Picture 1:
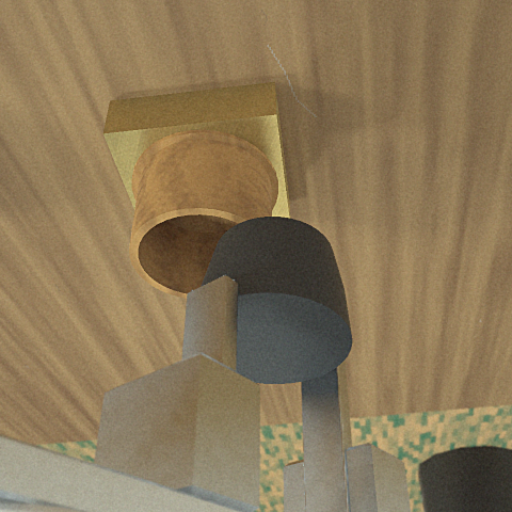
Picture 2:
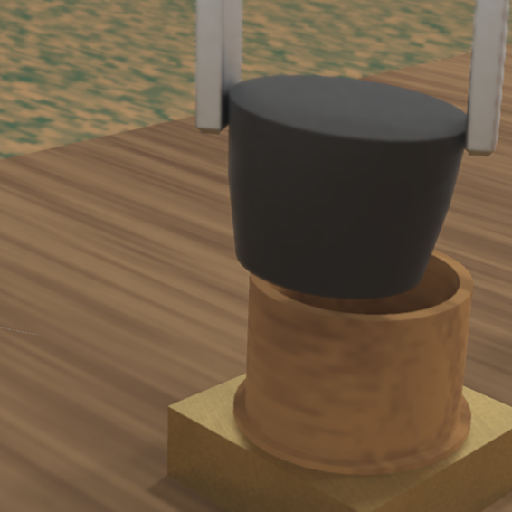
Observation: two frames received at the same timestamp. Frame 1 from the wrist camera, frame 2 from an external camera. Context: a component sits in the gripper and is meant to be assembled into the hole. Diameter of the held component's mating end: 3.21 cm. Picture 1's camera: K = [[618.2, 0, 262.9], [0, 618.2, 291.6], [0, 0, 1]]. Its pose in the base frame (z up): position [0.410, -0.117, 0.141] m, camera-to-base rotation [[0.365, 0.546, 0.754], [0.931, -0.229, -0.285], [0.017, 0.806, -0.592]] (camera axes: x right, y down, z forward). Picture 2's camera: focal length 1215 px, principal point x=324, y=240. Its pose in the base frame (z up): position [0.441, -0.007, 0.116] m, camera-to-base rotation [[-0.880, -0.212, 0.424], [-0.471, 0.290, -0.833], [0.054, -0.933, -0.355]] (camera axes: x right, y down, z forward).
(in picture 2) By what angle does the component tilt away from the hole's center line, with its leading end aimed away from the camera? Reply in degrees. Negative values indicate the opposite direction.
-1
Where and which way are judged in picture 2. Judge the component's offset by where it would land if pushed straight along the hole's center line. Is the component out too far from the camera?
No
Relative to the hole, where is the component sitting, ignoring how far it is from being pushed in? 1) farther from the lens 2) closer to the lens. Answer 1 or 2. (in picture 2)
2
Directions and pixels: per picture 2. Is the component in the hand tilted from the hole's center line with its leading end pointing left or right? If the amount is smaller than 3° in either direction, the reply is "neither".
Left
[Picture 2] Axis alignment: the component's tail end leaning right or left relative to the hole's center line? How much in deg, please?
Right, 4°
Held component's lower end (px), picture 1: x=274, y=258
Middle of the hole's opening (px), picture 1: x=202, y=258
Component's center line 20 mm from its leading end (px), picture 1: x=271, y=329
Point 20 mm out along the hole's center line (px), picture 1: x=198, y=323
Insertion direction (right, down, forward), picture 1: [-0.02, -0.81, 0.59]
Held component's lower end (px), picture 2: x=329, y=260
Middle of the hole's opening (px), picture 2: x=361, y=273
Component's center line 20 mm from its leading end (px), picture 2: x=347, y=129
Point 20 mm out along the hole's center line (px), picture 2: x=369, y=158
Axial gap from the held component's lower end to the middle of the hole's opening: 10.5 mm
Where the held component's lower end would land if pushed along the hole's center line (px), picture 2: x=325, y=325
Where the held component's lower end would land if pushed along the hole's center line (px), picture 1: x=272, y=225
